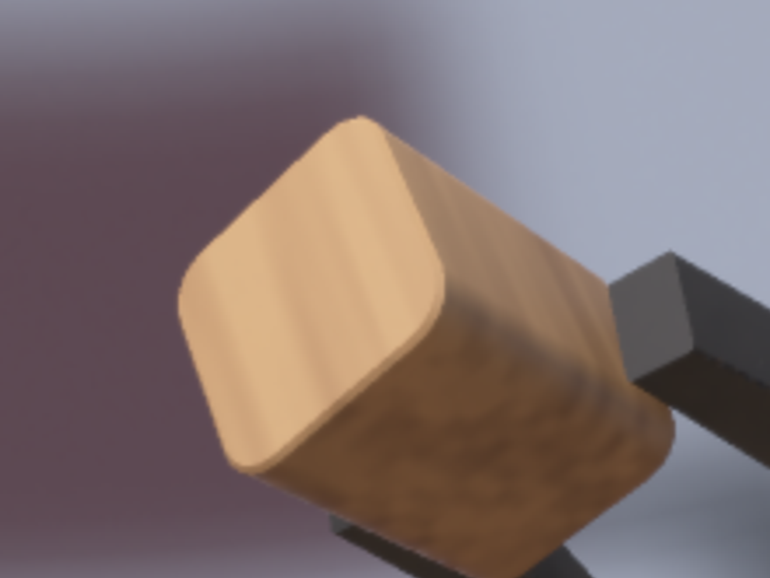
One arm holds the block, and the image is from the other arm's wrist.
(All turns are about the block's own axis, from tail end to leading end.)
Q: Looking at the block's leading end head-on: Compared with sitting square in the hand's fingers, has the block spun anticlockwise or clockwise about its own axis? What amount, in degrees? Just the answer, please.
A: Anticlockwise, 13°
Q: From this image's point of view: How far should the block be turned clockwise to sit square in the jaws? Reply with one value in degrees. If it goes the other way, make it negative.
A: +13
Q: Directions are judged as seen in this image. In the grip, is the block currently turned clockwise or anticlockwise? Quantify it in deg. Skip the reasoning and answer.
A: Anticlockwise, 13°
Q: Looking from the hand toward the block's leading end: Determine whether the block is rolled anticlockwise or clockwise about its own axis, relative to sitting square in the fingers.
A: Clockwise
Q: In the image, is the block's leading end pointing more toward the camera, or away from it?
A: Toward
